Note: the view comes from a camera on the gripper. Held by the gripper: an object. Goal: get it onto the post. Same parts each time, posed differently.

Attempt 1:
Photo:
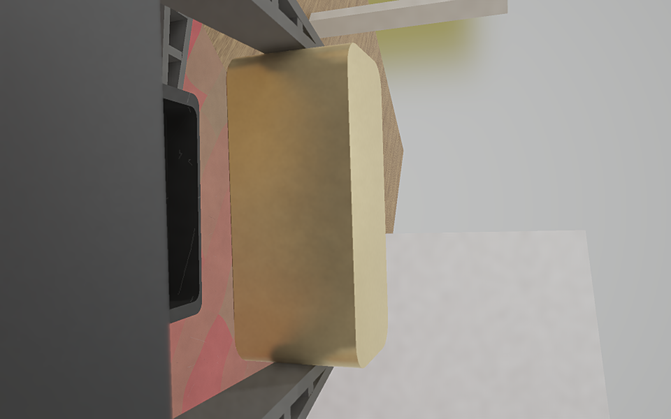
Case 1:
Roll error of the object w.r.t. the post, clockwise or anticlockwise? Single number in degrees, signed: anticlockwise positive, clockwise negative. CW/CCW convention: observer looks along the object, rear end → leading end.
0
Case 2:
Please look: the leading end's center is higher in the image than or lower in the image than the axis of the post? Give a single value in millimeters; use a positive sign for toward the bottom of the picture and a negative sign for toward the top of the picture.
1.2
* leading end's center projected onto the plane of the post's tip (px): (160, 209)

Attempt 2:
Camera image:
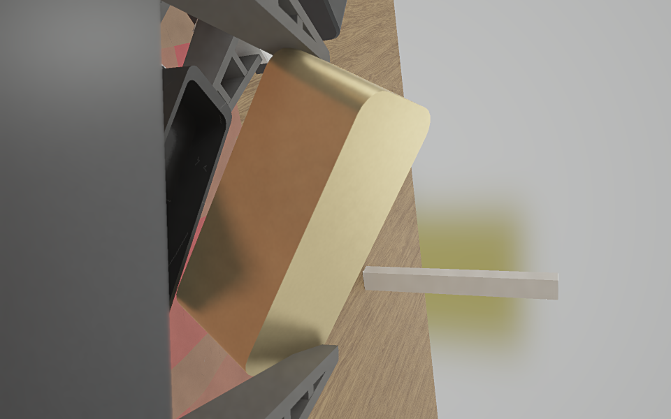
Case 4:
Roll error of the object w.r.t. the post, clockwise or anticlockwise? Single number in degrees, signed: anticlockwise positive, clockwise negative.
28
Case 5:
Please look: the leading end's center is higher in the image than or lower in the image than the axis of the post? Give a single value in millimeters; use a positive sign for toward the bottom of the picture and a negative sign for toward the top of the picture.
-0.6
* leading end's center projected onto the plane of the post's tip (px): (201, 187)

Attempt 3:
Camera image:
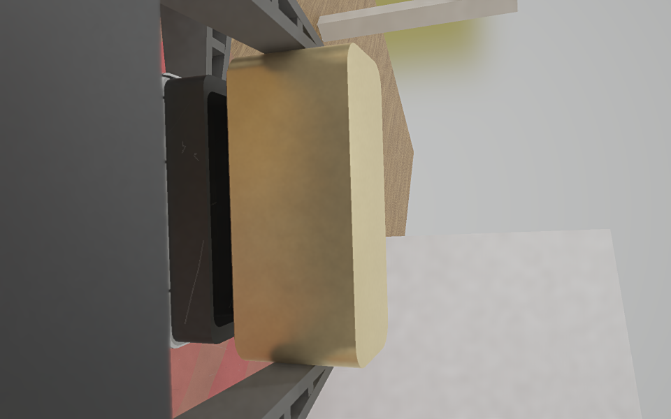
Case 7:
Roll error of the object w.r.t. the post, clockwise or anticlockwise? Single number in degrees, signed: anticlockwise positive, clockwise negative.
0
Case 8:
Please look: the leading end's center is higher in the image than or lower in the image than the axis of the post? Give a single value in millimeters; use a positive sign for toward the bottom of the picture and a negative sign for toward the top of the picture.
0.1
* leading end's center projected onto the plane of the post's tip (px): (230, 209)

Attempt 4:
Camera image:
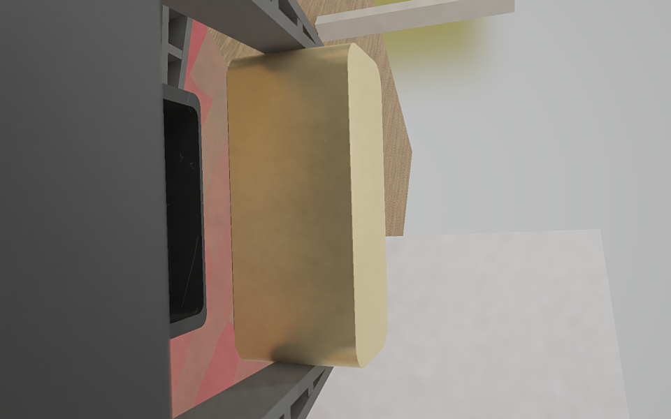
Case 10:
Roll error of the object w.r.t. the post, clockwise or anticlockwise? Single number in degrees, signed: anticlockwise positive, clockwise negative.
0
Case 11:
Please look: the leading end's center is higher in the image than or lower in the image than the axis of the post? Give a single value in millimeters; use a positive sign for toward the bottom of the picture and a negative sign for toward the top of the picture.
0.0
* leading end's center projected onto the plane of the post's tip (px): (179, 210)

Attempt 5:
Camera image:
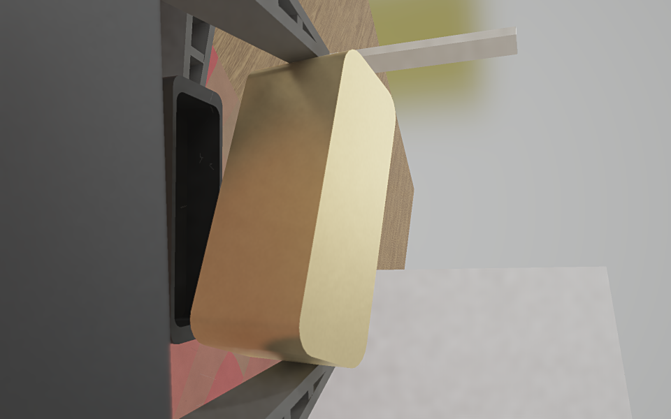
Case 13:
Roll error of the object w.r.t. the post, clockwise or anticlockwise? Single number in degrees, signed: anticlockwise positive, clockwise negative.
-19
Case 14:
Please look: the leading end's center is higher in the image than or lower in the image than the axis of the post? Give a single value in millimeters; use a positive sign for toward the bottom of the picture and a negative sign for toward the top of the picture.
0.4
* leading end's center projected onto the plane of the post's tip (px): (209, 211)

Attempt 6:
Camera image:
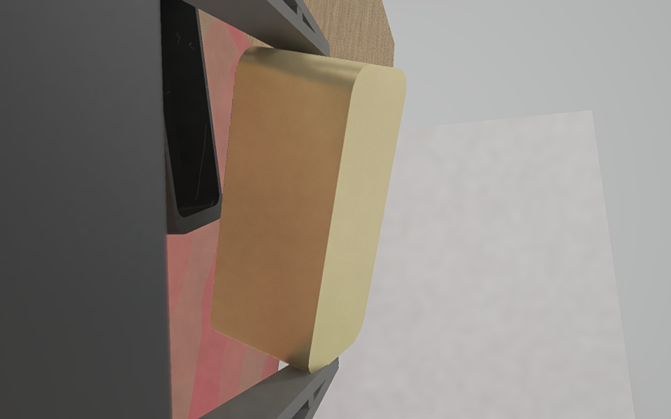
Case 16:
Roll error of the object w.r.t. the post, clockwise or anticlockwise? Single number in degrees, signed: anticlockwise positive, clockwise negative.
-1
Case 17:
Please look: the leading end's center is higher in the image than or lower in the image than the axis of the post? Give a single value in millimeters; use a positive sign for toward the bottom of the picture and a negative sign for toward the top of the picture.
21.6
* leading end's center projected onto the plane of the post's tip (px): (211, 194)

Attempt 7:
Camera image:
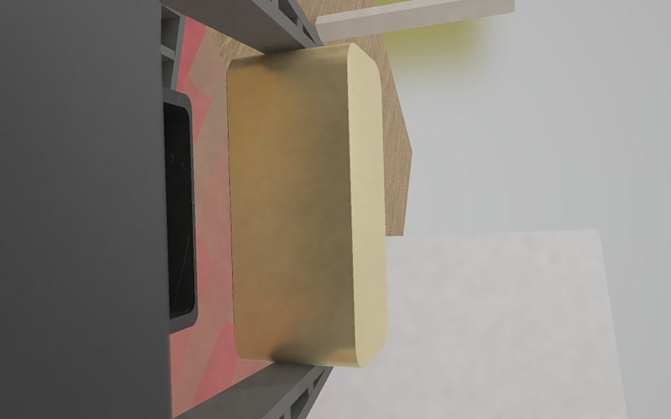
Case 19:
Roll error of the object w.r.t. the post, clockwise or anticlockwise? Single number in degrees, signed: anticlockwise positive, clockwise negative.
0
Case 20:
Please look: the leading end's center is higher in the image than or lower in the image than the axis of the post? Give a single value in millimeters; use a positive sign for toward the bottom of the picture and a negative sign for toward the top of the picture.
0.1
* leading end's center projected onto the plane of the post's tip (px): (170, 211)

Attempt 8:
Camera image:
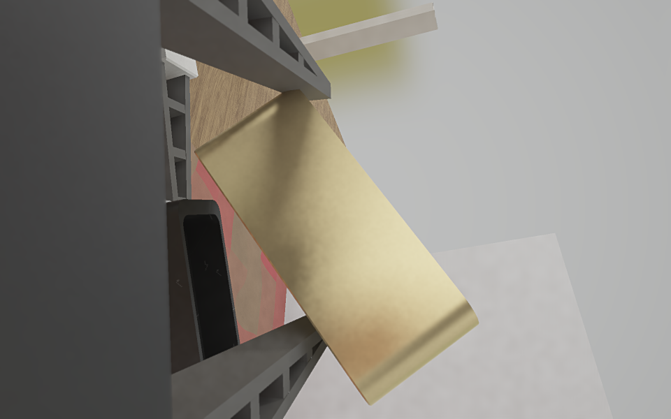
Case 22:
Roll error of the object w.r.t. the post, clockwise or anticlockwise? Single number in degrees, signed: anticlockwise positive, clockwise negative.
-12
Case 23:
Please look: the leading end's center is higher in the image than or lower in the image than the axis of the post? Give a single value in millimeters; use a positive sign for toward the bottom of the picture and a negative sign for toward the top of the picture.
-8.3
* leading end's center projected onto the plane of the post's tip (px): (203, 287)
